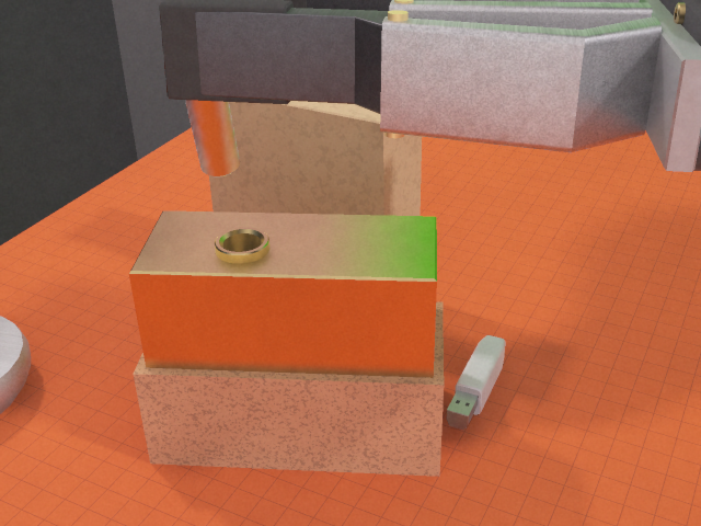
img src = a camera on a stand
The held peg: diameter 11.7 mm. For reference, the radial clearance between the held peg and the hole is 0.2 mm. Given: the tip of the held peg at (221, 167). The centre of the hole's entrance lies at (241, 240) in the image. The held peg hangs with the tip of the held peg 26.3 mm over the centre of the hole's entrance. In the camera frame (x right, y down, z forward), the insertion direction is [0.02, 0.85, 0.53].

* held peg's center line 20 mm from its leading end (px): (209, 110)
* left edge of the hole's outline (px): (222, 242)
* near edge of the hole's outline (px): (242, 249)
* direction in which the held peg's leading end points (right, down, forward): [0.07, 0.73, 0.68]
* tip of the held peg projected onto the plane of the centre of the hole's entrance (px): (229, 244)
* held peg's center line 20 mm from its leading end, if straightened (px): (214, 103)

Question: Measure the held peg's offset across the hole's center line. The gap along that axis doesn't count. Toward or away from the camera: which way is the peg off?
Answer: Toward the camera

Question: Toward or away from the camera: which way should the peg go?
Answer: Away from the camera

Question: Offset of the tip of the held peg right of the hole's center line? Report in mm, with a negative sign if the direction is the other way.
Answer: -3.9

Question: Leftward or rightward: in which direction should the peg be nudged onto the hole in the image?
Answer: Rightward

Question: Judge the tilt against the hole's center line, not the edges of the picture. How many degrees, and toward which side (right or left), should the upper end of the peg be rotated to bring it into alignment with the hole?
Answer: 5° to the right

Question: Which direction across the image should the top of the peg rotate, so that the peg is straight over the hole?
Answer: Right

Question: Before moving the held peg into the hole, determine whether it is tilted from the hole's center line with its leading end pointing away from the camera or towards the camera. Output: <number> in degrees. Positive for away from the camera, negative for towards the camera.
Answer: 11
